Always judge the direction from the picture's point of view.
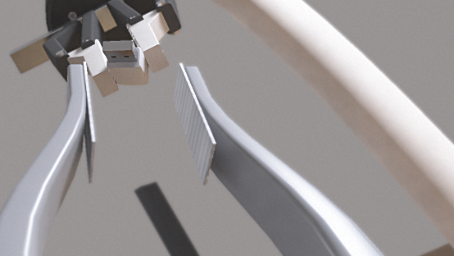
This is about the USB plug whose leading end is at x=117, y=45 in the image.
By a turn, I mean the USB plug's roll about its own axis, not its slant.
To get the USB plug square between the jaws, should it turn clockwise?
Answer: no
